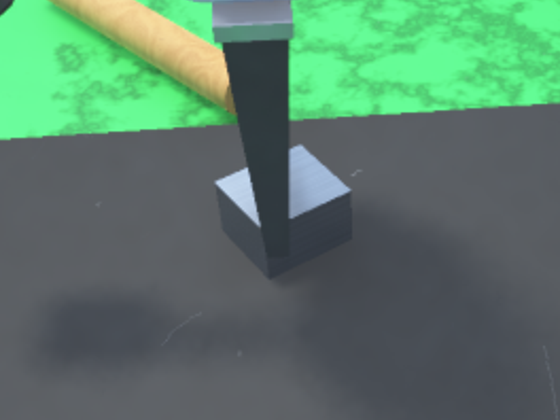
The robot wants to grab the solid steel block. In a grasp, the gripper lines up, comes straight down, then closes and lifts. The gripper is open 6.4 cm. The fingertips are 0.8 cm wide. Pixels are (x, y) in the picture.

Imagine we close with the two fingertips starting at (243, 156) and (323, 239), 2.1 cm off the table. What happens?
It's held firmly, and lifts cleanly.
